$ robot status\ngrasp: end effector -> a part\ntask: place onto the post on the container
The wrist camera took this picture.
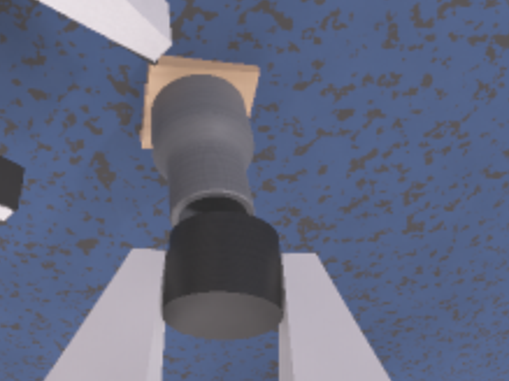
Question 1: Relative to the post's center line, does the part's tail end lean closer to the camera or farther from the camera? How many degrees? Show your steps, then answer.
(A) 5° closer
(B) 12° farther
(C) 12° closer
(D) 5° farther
If it were straight, the part would be seen about 52° from end-on
It's seen about 57° from end-on
Its tail end leans 57 - 52 = 5° farther from the camera, so its leading end points closer to the camera
So: D

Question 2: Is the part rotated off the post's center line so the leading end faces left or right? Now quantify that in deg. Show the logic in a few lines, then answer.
Leading end at (224,241)
20 mm back along its center line: (222,313)
If it were straight, that would be at (235,309)
The difference has a component of 13.6 px left
At about 4.62 px/mm, that's 13.6 / 4.62 = 2.9 mm
Its tail end leans asin(2.9 / 20) = 8° that way, so its leading end points right
So: right, 8°

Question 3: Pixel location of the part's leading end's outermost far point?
(228,267)

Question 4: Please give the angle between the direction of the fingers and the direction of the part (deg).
0°

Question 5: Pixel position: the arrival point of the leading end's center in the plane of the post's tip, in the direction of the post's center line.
(220,216)
